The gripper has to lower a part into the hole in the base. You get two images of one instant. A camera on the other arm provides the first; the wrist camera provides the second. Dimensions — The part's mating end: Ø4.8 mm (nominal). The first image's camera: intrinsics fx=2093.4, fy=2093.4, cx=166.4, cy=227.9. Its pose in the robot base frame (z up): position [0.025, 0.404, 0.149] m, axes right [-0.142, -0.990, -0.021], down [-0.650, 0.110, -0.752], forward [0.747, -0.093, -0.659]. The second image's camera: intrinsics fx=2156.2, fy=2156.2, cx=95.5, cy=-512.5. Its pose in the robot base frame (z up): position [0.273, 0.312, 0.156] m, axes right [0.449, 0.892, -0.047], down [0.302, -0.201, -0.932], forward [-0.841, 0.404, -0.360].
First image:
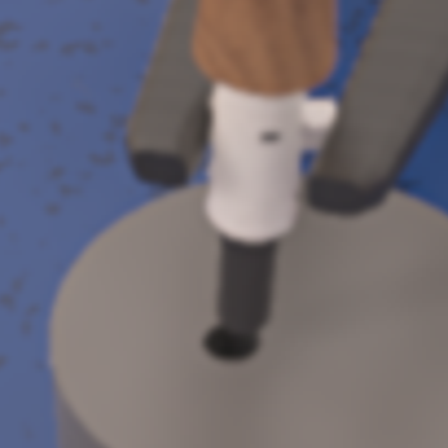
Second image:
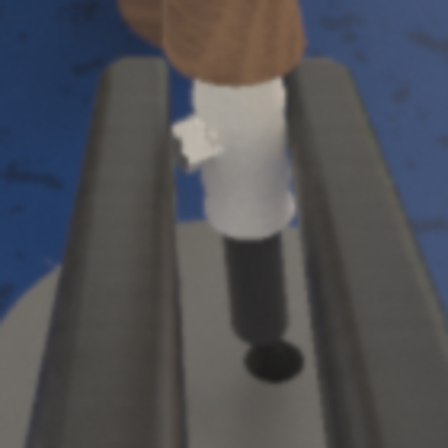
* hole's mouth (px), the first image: [231, 341]
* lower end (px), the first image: [243, 316]
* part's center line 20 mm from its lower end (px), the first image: [257, 132]
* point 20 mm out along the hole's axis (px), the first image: [231, 160]
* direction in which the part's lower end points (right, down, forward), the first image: [-0.03, 0.74, 0.67]
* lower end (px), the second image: [260, 327]
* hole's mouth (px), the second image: [274, 360]
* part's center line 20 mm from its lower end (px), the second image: [241, 127]
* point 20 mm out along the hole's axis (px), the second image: [269, 162]
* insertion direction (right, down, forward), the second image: [0.05, 0.93, 0.36]
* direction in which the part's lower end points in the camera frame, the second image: [0.10, 0.93, 0.36]
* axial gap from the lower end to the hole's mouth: 3.5 mm
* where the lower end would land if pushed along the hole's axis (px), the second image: [261, 360]
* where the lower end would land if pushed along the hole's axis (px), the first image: [243, 345]
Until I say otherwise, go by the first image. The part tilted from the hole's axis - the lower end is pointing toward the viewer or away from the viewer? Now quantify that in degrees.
1° away
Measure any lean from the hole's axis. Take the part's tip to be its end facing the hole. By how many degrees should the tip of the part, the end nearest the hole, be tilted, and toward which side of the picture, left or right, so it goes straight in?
3° to the right
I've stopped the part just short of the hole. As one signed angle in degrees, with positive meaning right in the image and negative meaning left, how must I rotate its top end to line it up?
-3°
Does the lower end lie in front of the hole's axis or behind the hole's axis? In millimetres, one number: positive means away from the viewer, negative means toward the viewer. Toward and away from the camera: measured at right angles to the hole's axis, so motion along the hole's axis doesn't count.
-0.4
